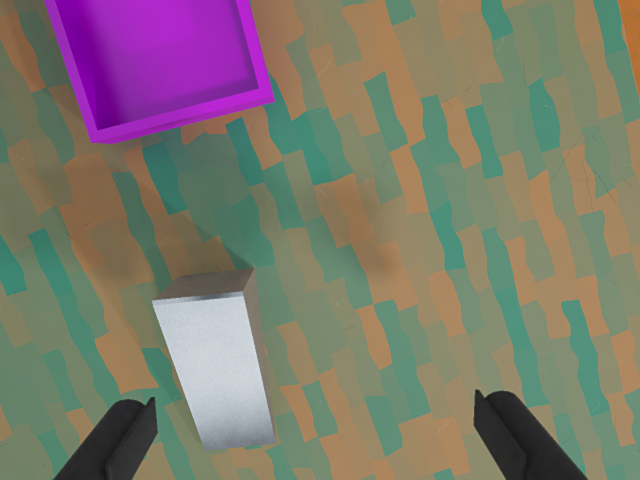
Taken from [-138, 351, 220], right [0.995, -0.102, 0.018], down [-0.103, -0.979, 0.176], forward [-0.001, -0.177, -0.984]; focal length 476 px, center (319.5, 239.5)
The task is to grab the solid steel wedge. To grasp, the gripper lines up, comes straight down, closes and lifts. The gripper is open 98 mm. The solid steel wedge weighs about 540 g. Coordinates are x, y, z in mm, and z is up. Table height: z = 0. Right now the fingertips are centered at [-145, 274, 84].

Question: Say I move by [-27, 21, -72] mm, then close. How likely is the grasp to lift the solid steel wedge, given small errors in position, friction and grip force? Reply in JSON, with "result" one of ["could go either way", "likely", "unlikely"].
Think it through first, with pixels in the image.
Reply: Open fingertips: [140, 291] and [358, 286]
Their height above the table: 12 mm
Way in: clear.
The fingers overlap it by 27 mm from their tips.
Width at the pads: 36 mm
Once gripped, the pads press on it head-on.
Weight: about 540 g
Center of mass: [220, 346], 29 mm horizontally from the middle of where it's gripped
The pads can hold that.
Answer: {"result": "likely"}

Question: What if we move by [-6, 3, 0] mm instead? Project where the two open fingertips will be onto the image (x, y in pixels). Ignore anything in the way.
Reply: [136, 409] and [454, 401]

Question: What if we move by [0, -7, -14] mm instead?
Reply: [173, 411] and [461, 404]
